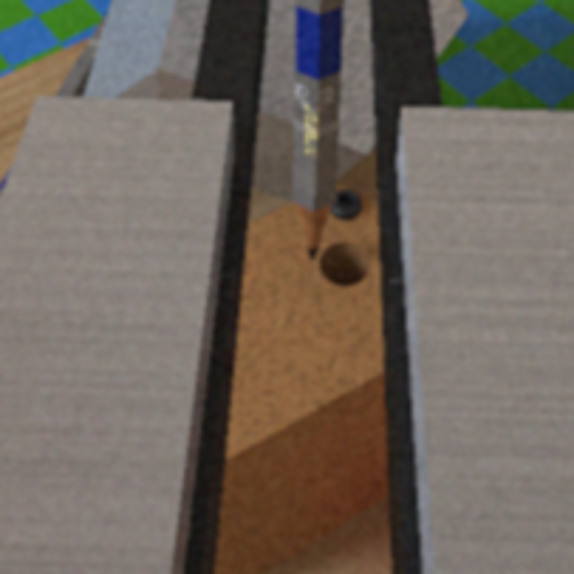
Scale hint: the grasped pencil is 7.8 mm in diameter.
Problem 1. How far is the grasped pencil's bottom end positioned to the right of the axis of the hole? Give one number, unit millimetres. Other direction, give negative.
-5.4
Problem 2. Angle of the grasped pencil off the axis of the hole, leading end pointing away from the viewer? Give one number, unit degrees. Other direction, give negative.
-4
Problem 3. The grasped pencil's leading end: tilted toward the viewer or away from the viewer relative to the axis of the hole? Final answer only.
toward
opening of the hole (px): [344, 263]
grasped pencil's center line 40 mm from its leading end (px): [317, 72]
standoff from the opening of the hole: 3.0 mm
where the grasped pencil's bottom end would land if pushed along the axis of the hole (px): [312, 270]
